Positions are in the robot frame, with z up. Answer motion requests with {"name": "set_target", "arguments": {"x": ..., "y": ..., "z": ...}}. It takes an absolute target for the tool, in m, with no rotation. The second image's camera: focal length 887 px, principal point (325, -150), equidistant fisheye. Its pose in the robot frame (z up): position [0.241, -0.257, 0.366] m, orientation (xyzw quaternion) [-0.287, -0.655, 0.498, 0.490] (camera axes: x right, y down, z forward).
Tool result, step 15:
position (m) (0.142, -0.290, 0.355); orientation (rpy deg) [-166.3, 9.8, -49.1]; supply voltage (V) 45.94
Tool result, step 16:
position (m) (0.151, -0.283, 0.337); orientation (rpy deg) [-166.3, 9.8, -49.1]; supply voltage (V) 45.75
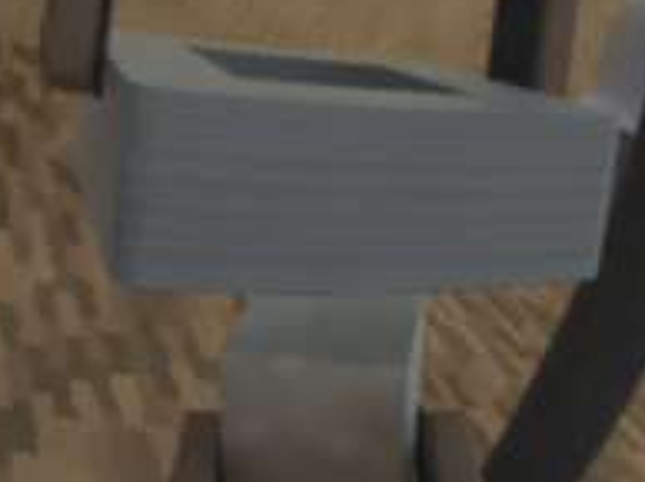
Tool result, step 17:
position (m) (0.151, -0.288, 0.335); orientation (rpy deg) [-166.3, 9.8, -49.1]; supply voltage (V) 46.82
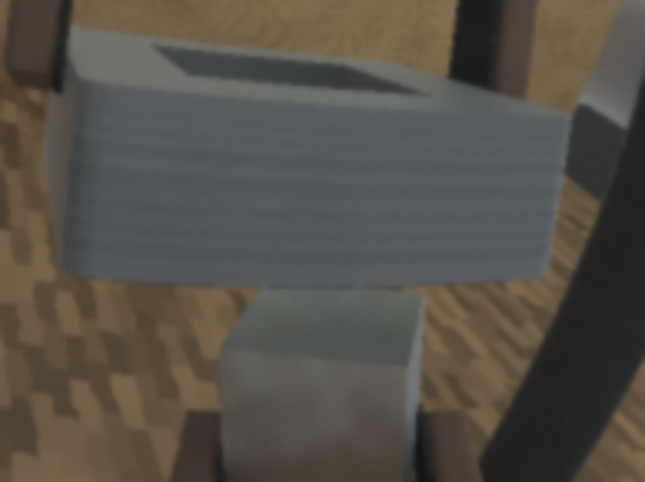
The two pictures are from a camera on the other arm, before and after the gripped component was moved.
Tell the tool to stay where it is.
{"name": "set_target", "arguments": {"x": 0.151, "y": -0.288, "z": 0.335}}
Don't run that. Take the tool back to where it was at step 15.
{"name": "set_target", "arguments": {"x": 0.142, "y": -0.290, "z": 0.355}}
